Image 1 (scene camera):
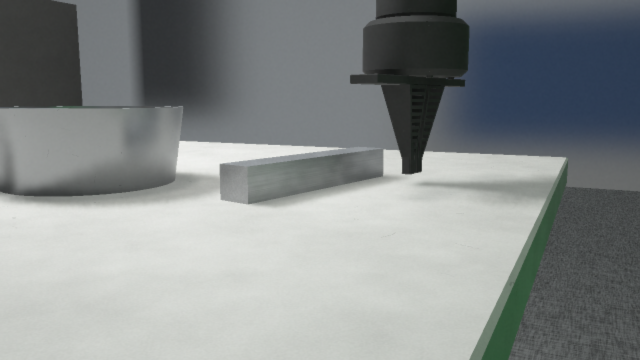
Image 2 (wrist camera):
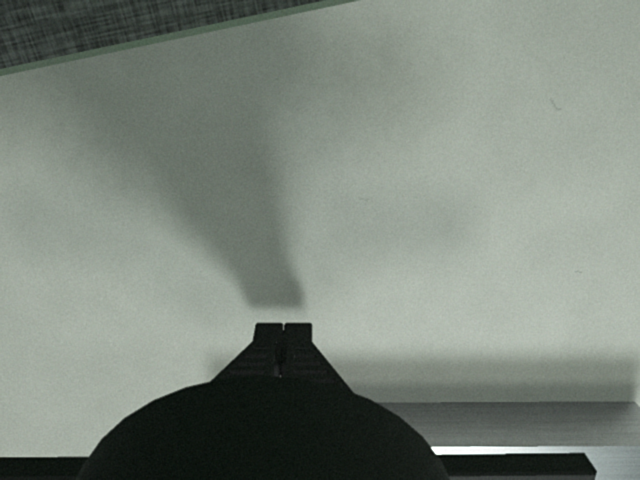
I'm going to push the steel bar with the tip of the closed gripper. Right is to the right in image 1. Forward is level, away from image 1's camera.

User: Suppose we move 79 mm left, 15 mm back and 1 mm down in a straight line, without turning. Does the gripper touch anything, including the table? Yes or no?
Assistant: Yes
